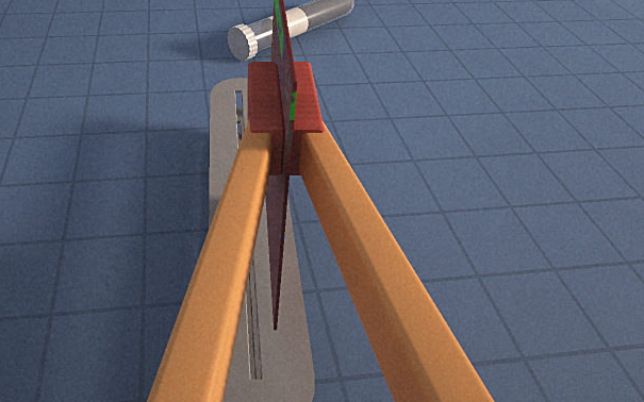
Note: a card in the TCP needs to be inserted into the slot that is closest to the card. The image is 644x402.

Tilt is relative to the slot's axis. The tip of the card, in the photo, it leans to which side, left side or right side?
right

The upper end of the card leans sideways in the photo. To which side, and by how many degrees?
Left, 2°

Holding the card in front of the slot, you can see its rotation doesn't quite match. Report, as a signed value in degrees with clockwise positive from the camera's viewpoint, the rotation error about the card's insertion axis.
+2 degrees

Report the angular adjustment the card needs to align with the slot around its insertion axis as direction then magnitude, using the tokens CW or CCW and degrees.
CCW 2

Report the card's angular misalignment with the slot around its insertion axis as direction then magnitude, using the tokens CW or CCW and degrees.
CW 2

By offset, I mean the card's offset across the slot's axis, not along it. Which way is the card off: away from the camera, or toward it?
away

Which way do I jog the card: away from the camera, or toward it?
toward

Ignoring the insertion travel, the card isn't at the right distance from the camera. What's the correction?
Bring it closer to the camera.

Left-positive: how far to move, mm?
5.1 mm

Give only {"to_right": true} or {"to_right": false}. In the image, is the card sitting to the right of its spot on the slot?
{"to_right": true}

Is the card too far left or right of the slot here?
right
